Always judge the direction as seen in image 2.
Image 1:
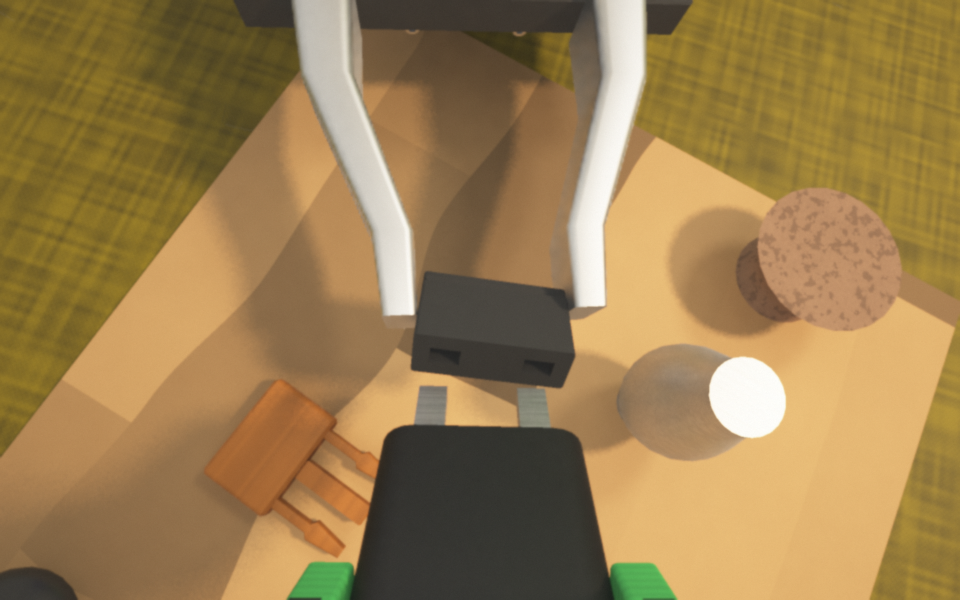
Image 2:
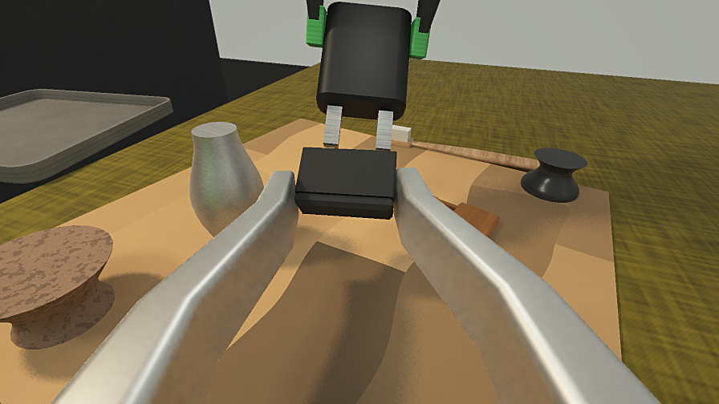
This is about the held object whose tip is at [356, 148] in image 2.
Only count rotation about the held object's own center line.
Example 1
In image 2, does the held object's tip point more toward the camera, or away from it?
Toward

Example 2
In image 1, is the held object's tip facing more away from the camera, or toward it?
Away

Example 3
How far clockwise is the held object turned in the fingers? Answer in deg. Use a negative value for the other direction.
-2
